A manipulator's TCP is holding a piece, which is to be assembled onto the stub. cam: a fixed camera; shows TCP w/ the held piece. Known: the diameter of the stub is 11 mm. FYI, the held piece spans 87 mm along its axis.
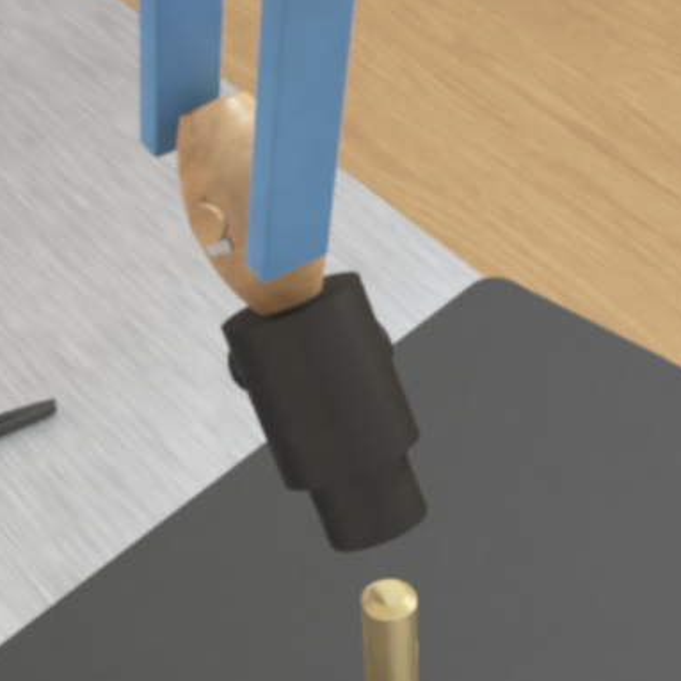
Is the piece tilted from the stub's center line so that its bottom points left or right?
right
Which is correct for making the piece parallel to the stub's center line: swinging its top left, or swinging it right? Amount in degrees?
right, 18°
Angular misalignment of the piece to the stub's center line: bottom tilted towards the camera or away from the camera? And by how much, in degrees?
towards, 27°
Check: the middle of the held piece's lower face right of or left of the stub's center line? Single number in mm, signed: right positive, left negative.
-1
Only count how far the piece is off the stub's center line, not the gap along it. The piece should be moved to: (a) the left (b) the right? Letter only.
b
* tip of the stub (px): (388, 593)
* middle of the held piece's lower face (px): (379, 527)
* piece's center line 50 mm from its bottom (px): (285, 289)
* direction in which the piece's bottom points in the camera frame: [0.35, 0.90, 0.24]
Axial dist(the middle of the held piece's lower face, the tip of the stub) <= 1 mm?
no
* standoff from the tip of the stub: 17 mm
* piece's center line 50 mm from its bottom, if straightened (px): (371, 330)
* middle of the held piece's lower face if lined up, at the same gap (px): (386, 533)
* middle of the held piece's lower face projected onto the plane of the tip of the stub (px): (381, 587)
